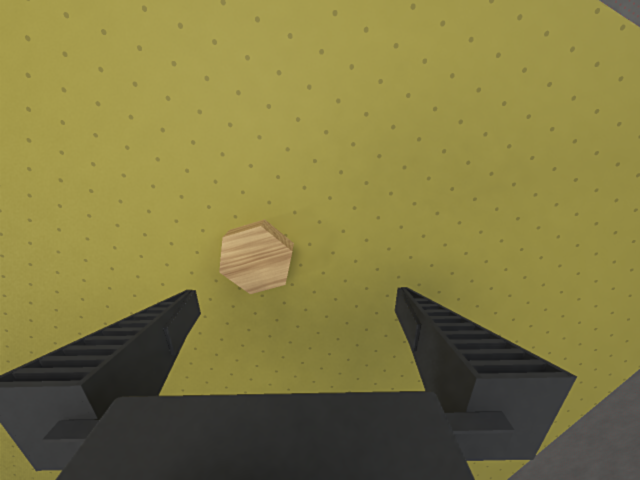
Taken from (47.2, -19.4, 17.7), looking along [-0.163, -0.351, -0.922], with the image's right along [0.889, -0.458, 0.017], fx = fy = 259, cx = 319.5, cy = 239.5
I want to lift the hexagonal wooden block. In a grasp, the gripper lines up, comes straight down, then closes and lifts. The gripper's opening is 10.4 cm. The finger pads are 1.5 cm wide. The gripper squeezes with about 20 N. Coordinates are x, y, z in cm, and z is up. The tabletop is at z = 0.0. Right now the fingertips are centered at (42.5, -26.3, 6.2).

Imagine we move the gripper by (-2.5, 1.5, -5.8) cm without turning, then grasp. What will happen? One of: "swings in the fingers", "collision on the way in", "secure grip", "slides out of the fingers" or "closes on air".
secure grip

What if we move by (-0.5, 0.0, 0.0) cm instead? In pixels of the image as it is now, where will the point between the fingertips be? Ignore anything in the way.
(289, 304)

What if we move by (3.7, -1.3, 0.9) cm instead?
(375, 301)

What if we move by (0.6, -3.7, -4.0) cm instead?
(333, 301)

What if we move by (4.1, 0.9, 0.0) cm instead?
(362, 254)
